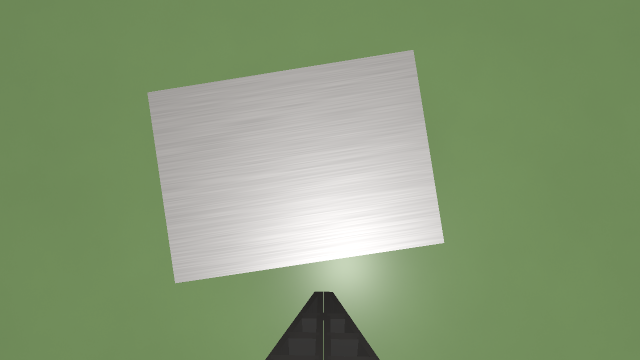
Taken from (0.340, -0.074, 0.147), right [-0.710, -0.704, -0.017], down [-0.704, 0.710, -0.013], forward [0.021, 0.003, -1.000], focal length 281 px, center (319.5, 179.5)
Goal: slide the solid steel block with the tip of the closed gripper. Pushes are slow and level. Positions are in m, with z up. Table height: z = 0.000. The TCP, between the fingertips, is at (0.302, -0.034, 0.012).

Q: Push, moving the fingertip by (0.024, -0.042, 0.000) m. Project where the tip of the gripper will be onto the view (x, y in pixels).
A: (350, 201)

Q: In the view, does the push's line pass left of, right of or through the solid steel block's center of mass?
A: Right of it

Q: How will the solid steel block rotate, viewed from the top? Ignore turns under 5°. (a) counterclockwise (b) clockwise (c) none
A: a
